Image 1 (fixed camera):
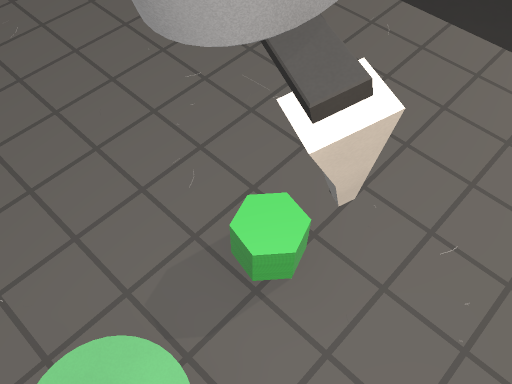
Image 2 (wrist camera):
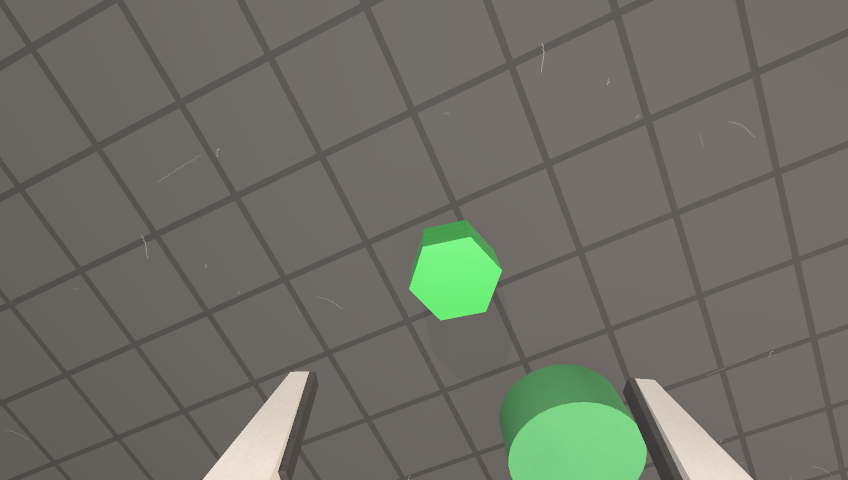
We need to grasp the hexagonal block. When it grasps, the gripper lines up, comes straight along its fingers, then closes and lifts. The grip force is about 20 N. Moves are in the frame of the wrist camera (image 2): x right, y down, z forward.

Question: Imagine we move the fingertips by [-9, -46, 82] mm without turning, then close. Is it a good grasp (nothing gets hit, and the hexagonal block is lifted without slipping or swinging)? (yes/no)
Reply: no

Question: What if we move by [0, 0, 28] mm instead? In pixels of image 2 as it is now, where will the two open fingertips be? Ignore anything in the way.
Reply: [339, 349] and [583, 354]

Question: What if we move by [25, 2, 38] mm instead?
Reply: [419, 346] and [647, 351]
